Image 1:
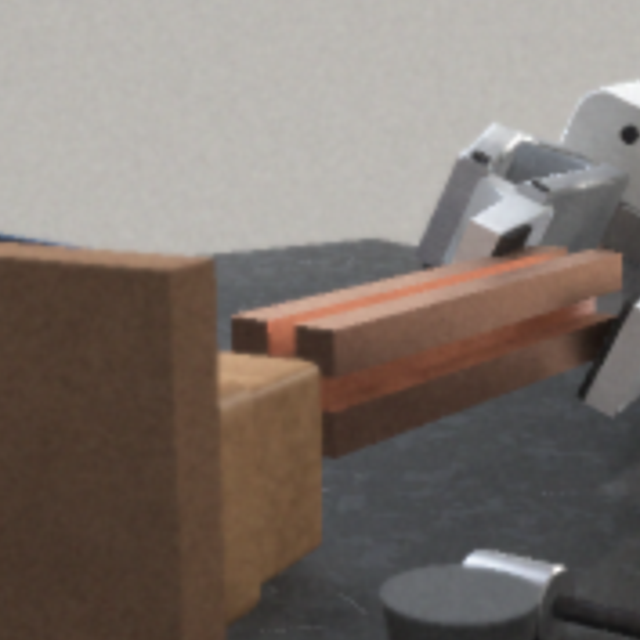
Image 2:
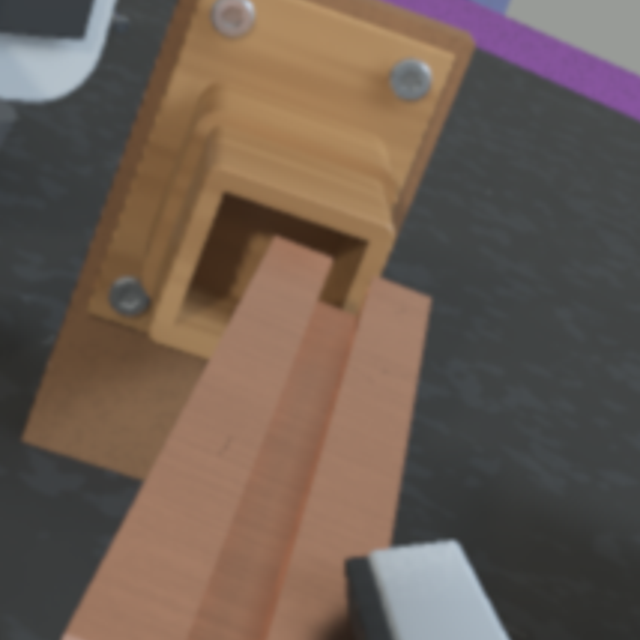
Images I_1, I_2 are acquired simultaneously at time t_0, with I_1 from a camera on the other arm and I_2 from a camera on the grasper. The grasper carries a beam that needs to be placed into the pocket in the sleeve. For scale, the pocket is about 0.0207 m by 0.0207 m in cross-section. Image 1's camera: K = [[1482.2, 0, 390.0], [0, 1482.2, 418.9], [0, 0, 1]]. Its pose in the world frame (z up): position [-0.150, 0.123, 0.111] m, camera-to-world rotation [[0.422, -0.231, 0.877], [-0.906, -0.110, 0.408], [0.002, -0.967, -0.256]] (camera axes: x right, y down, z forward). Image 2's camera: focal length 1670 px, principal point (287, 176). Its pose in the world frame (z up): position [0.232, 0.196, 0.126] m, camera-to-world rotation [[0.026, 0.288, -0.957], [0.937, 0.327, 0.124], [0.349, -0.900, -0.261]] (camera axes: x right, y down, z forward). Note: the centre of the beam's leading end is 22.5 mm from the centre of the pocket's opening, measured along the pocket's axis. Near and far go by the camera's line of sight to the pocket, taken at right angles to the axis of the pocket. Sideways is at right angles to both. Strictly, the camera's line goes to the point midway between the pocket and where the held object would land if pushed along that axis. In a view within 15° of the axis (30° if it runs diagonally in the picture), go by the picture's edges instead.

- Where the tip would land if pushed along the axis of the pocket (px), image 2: (315, 276)
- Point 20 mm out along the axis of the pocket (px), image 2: (273, 341)
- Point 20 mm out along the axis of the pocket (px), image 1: (305, 414)
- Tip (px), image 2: (323, 340)
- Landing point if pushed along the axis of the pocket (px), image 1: (204, 420)
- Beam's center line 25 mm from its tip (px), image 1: (376, 358)

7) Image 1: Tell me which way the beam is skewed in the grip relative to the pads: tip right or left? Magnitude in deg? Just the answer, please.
13.4 deg left
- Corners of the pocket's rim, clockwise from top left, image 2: (223, 190), (370, 241), (315, 376), (171, 328)

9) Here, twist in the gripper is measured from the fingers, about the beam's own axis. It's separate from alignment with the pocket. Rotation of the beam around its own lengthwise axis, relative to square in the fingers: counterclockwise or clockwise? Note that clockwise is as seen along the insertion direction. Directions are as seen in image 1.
Clockwise

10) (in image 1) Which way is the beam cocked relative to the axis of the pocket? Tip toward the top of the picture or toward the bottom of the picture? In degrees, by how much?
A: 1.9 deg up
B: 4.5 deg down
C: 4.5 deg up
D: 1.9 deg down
C

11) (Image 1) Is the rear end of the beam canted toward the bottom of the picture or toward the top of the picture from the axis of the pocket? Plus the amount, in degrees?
4.5 deg down

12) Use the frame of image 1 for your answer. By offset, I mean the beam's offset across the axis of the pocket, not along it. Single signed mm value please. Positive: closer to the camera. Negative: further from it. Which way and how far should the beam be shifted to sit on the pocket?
3.2

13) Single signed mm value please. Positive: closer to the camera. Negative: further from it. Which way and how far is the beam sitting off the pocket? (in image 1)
-3.2
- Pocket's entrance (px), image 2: (270, 284)
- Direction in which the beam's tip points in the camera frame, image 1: [-0.57, 0.21, -0.80]
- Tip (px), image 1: (282, 386)

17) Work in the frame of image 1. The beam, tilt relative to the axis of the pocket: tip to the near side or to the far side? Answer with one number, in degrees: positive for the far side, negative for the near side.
8.6

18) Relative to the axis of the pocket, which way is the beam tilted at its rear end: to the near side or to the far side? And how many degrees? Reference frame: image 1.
8.6 deg to the near side

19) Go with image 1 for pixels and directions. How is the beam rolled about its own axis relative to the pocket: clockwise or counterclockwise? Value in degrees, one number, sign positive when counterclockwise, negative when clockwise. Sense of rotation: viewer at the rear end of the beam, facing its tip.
0.0
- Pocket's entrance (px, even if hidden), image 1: (237, 446)

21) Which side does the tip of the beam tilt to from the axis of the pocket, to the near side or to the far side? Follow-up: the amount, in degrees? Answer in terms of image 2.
4.1 deg to the far side

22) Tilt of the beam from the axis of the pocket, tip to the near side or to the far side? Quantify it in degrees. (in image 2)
4.1 deg to the far side

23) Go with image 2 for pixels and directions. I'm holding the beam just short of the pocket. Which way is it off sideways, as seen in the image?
Right.

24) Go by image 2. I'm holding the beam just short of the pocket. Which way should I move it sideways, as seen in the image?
Left.
